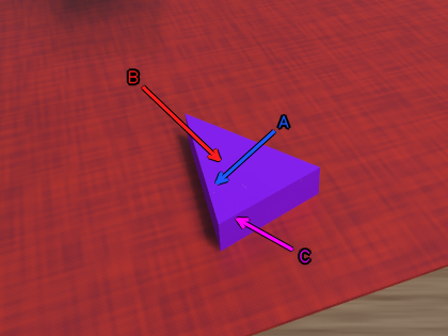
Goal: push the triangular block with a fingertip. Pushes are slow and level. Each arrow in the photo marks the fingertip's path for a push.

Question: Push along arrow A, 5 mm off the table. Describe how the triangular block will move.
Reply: It slides, and turns counterclockwise by about 35° (seen from above).
